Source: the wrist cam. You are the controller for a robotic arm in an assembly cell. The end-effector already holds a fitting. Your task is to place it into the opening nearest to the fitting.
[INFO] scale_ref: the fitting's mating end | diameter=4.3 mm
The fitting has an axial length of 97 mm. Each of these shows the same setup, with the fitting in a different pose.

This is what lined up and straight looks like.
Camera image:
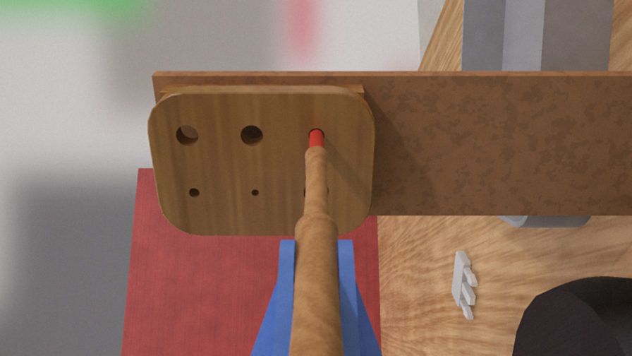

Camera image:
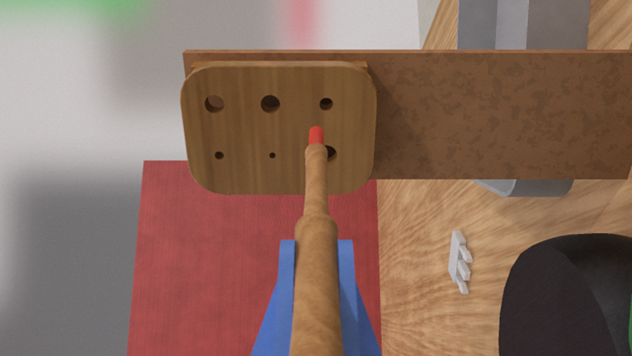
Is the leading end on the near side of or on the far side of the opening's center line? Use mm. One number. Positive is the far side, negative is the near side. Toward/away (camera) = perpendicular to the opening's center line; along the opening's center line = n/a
-1
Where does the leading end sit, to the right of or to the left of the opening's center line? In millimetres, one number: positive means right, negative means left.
-3
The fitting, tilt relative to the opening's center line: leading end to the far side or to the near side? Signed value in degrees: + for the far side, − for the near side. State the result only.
-0.9
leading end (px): (316, 132)
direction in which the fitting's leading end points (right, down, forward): [0.00, -0.48, 0.88]

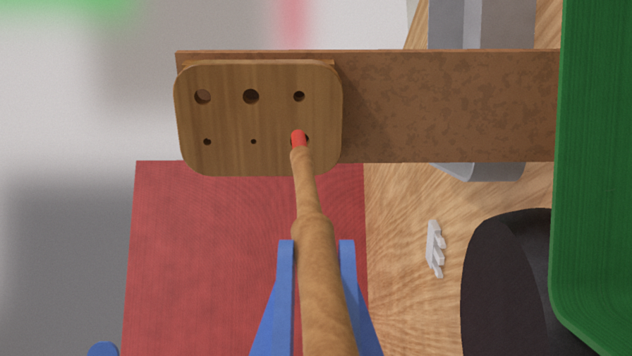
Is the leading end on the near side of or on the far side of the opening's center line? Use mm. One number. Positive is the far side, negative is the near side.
-6
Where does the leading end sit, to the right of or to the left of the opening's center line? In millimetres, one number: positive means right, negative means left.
0
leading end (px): (298, 135)
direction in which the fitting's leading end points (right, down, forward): [-0.09, -0.46, 0.88]

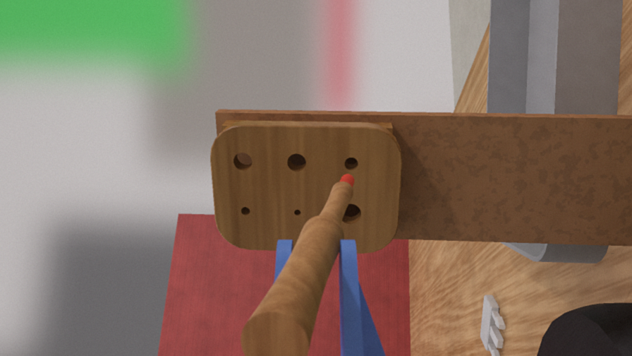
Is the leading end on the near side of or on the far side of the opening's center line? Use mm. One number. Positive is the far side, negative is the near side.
-3
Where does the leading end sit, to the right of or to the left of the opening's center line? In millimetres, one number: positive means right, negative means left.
-1
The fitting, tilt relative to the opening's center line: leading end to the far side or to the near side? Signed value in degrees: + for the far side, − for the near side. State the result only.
7.9
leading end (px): (347, 180)
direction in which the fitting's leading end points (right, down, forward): [0.16, -0.23, 0.96]

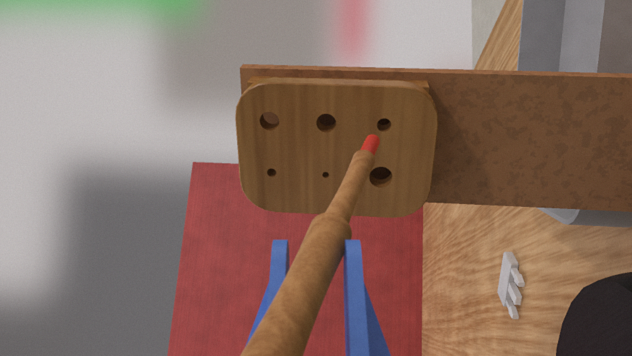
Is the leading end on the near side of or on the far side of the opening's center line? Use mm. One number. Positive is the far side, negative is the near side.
-3
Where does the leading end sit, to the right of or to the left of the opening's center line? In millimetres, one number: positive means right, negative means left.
-4
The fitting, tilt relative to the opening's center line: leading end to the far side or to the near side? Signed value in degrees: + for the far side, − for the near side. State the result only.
1.3
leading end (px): (372, 140)
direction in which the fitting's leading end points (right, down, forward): [0.26, -0.43, 0.86]

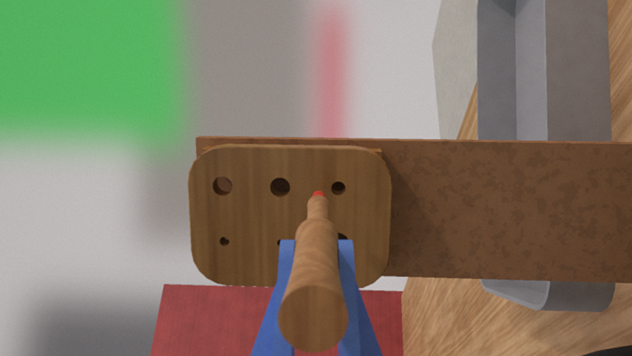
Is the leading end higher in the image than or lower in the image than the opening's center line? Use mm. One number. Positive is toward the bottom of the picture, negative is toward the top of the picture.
0
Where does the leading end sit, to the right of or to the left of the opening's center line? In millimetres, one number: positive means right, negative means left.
-6
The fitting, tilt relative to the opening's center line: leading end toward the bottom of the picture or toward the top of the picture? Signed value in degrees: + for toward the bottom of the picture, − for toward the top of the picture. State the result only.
4.8
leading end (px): (318, 197)
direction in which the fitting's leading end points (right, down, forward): [0.01, -0.14, 0.99]

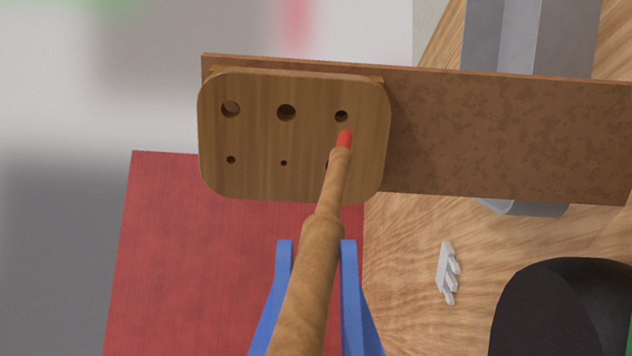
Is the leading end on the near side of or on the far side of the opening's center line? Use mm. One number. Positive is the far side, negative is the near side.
-4
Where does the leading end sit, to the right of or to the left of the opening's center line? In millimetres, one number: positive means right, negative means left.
1
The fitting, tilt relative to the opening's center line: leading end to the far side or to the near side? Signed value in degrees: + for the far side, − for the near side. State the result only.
1.4
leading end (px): (345, 136)
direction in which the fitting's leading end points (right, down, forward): [0.14, -0.46, 0.88]
